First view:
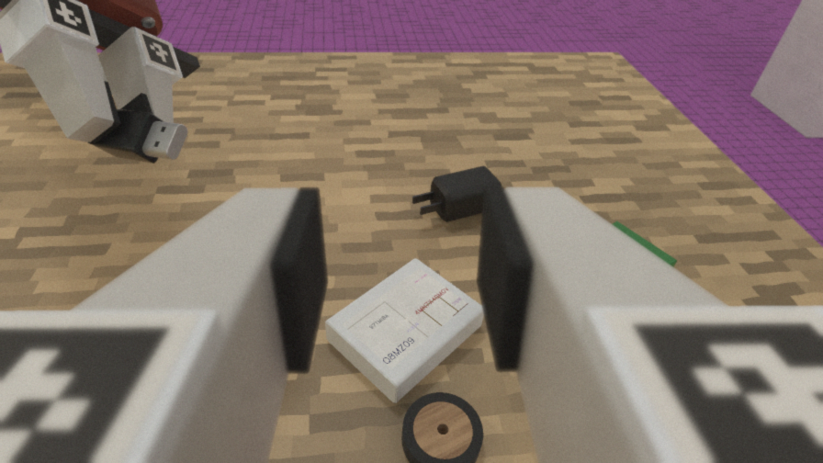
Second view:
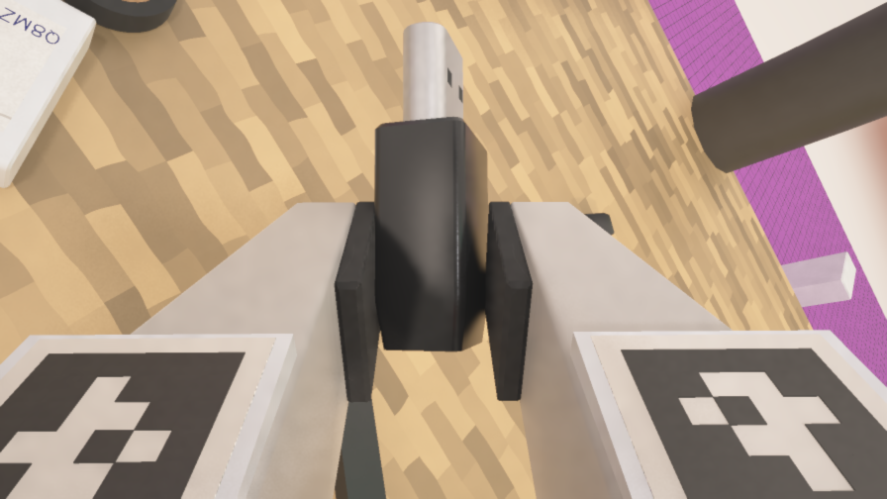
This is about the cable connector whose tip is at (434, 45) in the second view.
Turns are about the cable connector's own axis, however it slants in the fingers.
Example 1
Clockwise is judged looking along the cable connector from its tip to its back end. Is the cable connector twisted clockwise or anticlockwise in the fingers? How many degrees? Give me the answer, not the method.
16° clockwise
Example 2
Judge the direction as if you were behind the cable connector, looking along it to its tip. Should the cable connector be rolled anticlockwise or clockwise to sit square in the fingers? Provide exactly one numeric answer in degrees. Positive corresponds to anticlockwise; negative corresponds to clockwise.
-16
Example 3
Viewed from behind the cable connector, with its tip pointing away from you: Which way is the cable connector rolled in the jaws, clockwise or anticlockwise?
Anticlockwise
